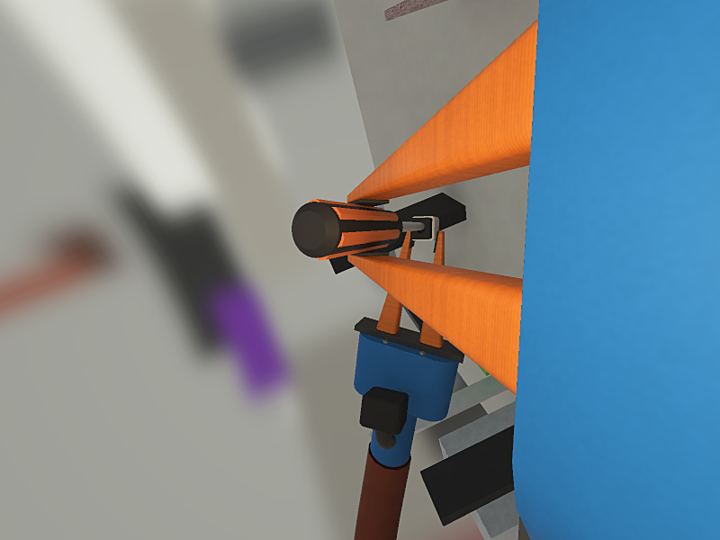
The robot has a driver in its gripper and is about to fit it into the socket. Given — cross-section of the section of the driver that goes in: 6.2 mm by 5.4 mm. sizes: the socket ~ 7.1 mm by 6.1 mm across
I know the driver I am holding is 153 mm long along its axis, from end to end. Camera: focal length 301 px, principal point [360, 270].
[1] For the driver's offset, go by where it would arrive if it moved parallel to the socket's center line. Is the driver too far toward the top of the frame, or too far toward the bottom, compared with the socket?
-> Too far toward the top
